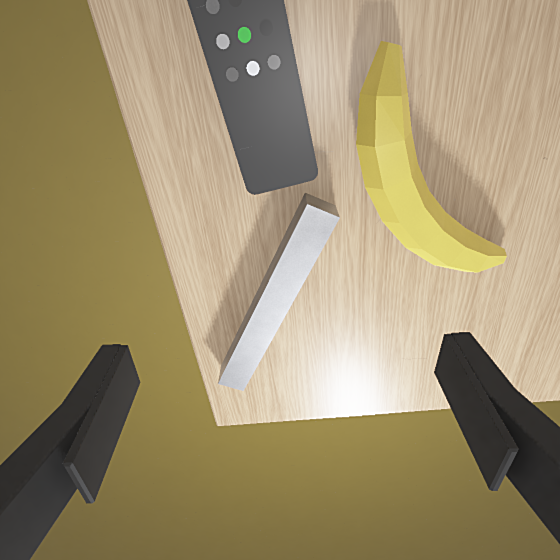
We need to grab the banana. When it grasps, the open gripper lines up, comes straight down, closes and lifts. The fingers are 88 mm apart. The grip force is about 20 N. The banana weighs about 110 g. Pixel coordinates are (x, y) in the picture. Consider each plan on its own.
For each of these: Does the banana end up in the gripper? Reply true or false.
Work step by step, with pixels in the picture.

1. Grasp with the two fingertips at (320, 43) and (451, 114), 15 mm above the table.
Way in: clear.
The fingers overlap it by 10 mm from their tips.
They meet a corner or a slope.
That's too steep for friction to hold.
Answer: false

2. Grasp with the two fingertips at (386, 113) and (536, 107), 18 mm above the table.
Way in: a finger hits the banana at (388, 130).
Answer: false
